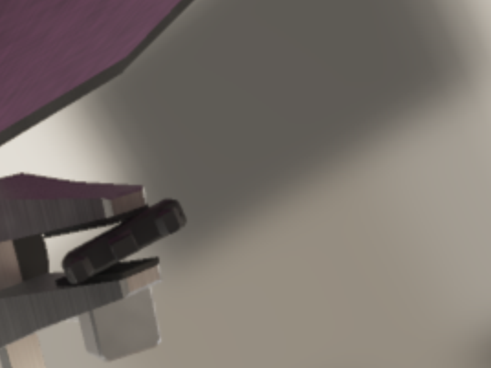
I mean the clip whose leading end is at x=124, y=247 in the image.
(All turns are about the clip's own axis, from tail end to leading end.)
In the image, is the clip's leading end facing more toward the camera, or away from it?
toward
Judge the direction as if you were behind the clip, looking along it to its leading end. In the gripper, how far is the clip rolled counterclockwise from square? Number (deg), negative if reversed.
-14
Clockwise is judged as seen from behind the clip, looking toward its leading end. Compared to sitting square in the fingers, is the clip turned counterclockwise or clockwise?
clockwise
